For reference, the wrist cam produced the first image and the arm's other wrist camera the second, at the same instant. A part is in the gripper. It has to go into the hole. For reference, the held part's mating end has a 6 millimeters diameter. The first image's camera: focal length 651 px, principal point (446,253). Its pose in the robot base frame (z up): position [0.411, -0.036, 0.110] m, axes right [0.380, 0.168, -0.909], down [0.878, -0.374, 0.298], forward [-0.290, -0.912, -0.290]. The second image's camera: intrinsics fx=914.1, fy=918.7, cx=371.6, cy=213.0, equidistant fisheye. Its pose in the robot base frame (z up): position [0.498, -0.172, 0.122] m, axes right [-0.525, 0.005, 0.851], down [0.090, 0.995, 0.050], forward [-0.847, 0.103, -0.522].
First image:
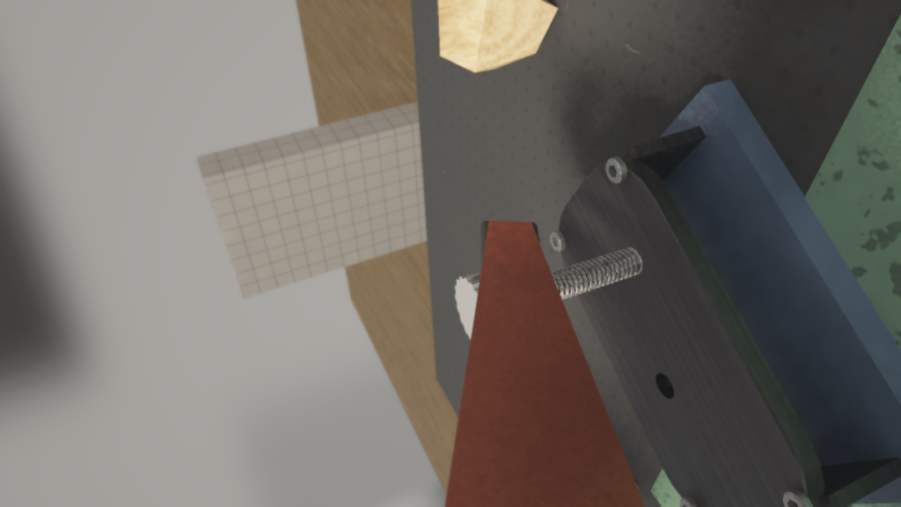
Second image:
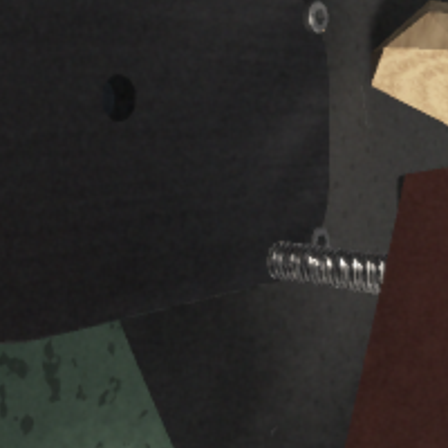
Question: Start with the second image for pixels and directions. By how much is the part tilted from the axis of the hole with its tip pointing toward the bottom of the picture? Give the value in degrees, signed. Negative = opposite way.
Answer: -2

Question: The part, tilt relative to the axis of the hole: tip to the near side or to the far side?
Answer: Near side

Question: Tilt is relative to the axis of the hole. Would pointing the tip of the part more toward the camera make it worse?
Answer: Yes

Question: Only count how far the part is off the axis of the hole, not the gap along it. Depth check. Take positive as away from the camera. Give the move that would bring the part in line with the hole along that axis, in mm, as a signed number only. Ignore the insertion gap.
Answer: -27.3
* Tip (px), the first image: (634,260)
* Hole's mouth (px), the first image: (664,385)
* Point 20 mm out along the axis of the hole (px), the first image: (591,417)
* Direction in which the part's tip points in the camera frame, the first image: [0.91, -0.26, 0.32]
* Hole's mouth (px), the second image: (119,98)
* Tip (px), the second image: (277,259)
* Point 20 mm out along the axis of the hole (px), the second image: (231,93)
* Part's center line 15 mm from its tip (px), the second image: (361,271)
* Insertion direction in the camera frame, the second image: [-0.85, -0.05, 0.52]
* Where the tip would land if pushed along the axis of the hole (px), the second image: (240,256)
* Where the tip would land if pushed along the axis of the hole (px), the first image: (662,250)
